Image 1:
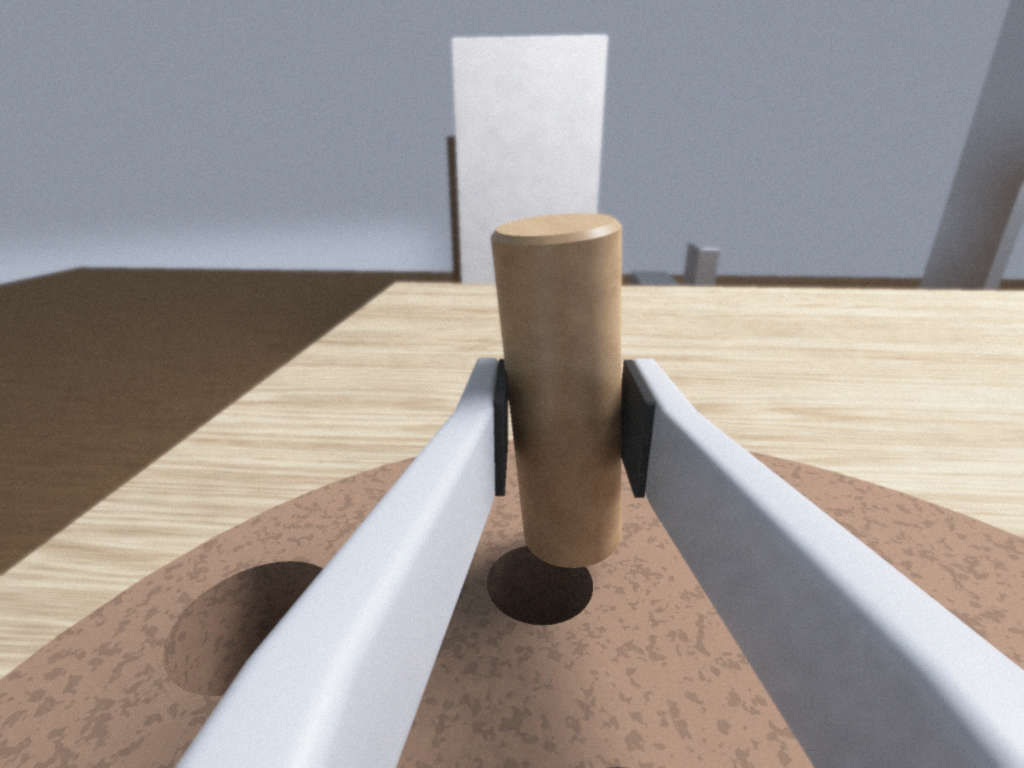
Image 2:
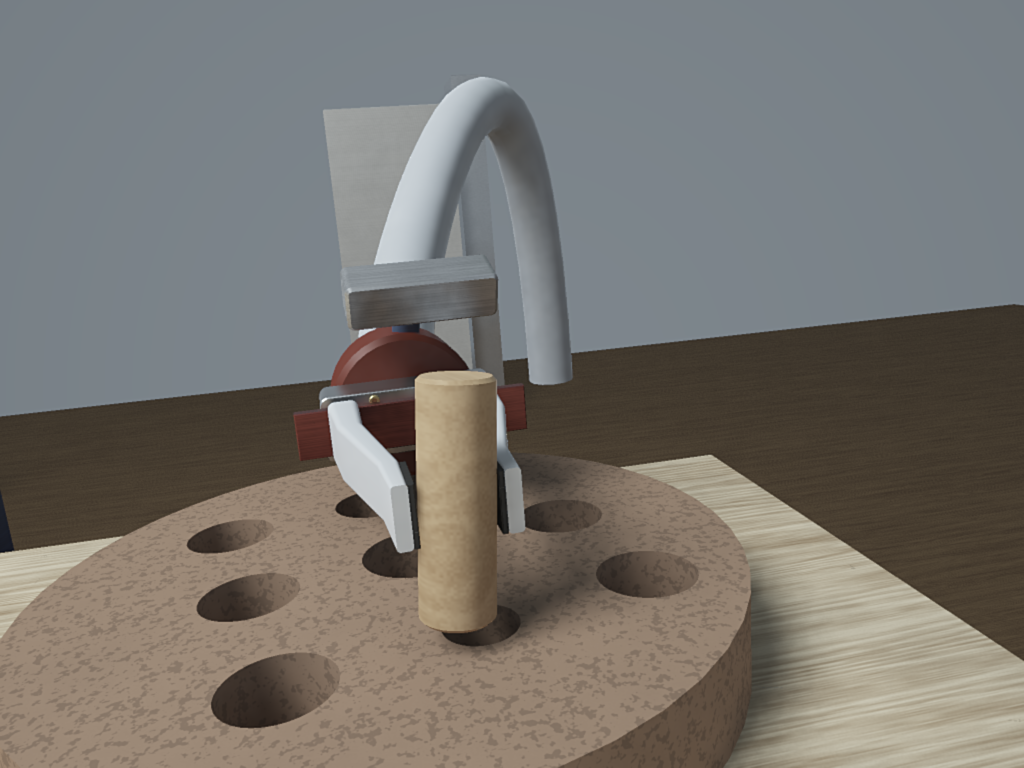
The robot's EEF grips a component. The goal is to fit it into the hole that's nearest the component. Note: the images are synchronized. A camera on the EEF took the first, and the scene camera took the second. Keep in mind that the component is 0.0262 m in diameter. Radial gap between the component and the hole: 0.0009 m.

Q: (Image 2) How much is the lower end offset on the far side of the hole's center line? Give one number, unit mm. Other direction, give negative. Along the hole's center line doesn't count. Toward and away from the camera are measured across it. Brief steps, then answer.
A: Image 2: lower end at [458, 617], hole at [481, 624]
Image 1: lower end at [572, 534], hole at [539, 581]
Let g be the gap along the axis, d the offset away from image 2's camera, and s the offset to the right in image 2
s ≈ -7.6 mm
In image 2 it looks 3.1 mm out along the axis: 0.87 g + 0.49 d + 0.01 s = 3.1
In image 1 it looks 12.4 mm out along the axis: 0.71 g - 0.7 d + 0.07 s = 12.4
Solving: g = 8.9 mm, d = -9.4 mm
=> -9.4
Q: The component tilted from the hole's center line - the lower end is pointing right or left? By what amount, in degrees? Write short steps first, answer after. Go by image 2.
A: Lower end at [458, 617]
50 mm back along its center line: [456, 472]
If it were straight, that would be at [444, 476]
The difference has a component of 13.0 px right
At about 3.1 px/mm, that's 13.0 / 3.1 = 4.2 mm
Its rear end leans asin(4.2 / 50) = 5° that way, so its lower end points left
=> left, 5°
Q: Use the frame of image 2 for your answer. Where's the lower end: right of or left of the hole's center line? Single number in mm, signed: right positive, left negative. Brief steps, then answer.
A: Lower end at [458, 617], hole at [481, 624]
Gap along the axis ≈ 9.0 mm
Pushed straight in, it lands at [460, 641]
Its miss has a component of 22.1 px left
Scale that way ≈ 2.91 px/mm
Offset = 22.1 / 2.91 = 7.6 mm
=> -7.6
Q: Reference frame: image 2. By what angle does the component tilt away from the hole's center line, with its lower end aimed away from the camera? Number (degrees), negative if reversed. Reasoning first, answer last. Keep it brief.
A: If it were straight, the component would be seen about 61° from end-on
It's seen about 65° from end-on
Its rear end leans 65 - 61 = 4° away from the camera, so its lower end points towards the camera
=> -4
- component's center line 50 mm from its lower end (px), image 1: [562, 367]
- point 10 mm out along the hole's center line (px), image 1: [540, 551]
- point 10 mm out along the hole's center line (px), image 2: [478, 598]
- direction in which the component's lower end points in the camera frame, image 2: [0.00, 0.99, 0.14]
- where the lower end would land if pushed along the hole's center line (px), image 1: [570, 559]
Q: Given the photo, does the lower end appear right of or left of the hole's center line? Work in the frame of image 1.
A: right
